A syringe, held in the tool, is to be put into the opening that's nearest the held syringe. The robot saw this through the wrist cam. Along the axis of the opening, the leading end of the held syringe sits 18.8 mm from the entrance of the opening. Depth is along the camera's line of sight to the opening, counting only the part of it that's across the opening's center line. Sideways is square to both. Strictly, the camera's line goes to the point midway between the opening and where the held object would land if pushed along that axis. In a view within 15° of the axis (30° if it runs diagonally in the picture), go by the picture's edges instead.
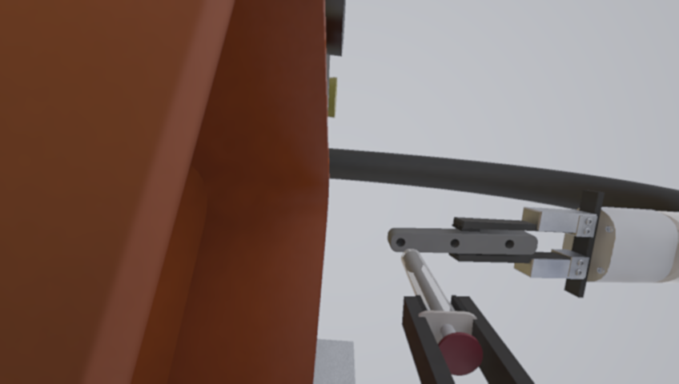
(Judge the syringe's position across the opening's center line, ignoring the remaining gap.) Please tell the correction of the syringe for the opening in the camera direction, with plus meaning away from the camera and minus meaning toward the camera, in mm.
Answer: -2 mm
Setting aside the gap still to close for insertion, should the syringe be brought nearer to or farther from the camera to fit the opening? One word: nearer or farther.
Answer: nearer
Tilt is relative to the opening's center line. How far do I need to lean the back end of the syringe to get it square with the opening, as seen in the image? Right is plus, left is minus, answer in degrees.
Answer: 2°
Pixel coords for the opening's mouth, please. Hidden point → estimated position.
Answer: (400, 242)
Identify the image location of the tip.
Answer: (407, 252)
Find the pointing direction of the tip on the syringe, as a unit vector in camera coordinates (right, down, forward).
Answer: [0.05, -0.15, 0.99]
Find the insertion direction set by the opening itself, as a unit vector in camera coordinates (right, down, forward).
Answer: [0.01, -0.14, 0.99]
